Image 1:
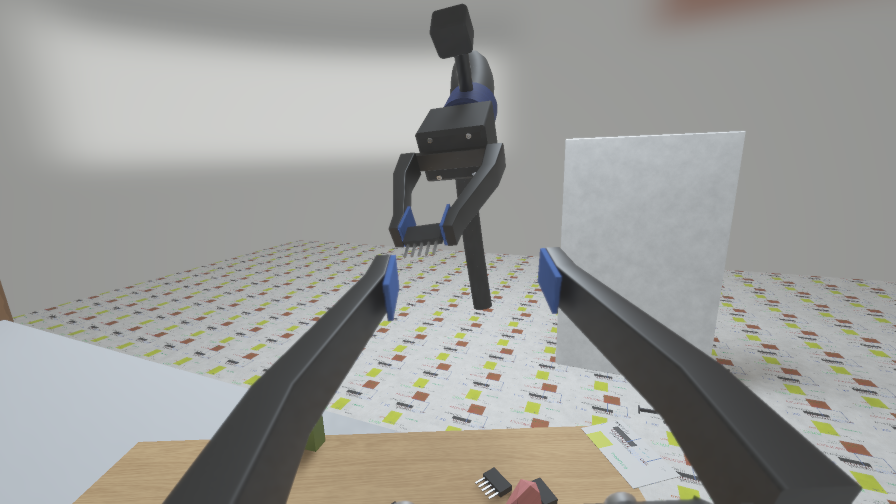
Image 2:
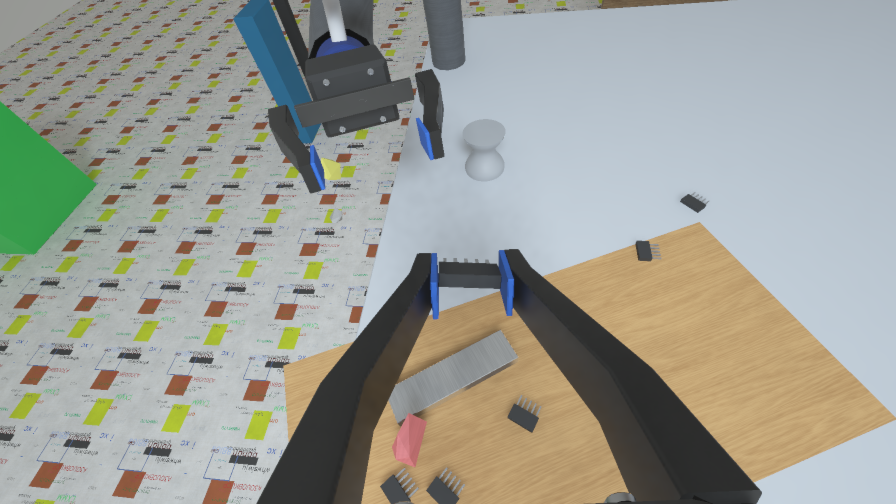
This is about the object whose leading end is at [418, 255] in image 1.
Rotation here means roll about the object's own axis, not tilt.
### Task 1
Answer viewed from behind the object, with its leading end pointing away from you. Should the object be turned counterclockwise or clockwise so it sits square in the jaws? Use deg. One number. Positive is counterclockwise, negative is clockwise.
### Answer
5
